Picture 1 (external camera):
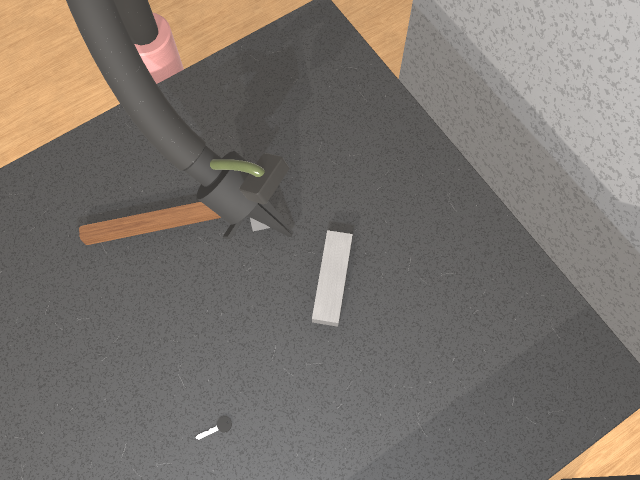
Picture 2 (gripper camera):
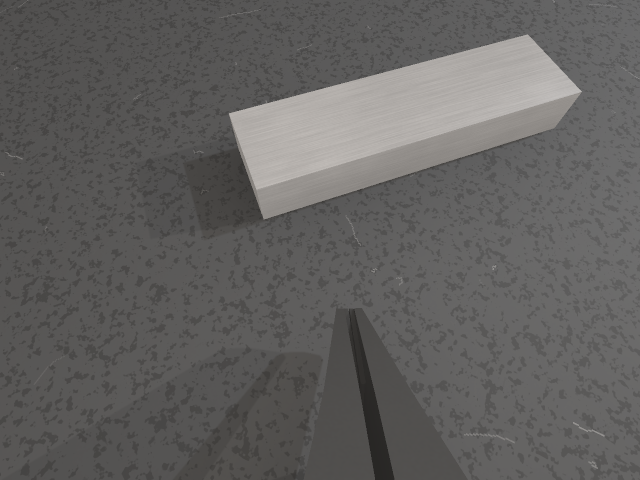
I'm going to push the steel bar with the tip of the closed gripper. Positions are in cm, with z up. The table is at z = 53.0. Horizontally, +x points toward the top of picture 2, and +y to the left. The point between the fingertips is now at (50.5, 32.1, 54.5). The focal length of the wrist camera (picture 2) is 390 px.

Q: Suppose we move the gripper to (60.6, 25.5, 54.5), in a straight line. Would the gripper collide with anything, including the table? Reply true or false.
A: true

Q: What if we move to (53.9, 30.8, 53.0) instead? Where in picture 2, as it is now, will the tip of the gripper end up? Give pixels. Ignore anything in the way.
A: (376, 240)
